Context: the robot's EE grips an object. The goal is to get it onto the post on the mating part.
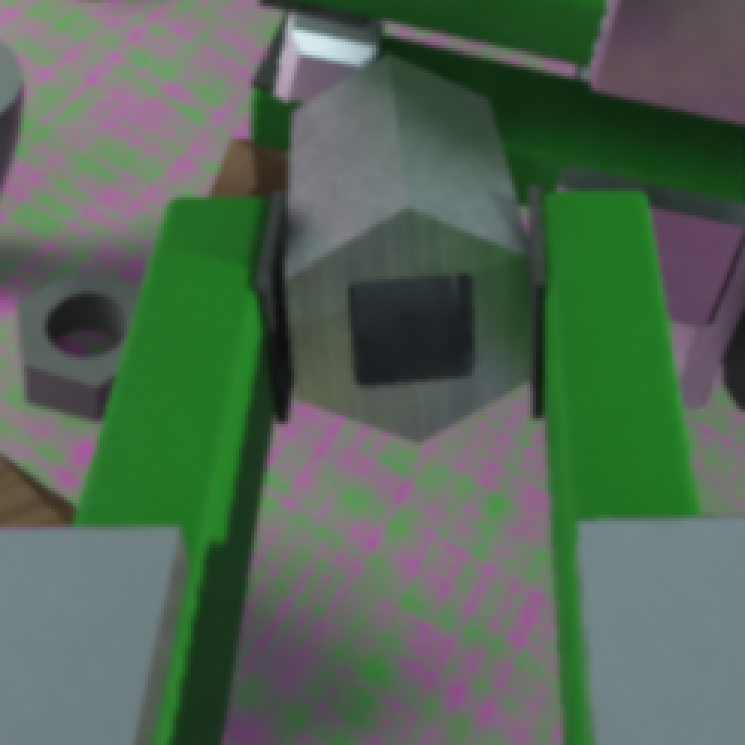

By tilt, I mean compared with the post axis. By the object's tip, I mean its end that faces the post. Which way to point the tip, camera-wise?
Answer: Toward the camera.
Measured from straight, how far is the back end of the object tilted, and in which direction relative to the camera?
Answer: 17°, toward the camera
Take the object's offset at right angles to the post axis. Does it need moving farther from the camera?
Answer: No.
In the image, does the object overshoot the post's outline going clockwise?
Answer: No.
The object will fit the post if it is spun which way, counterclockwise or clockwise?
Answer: clockwise
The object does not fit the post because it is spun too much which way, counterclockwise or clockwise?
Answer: counterclockwise
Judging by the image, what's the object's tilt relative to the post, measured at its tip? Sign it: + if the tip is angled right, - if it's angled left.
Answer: -4°
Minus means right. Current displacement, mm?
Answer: -10.5 mm
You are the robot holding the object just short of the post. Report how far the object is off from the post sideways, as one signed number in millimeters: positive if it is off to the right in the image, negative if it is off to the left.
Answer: +10.5 mm
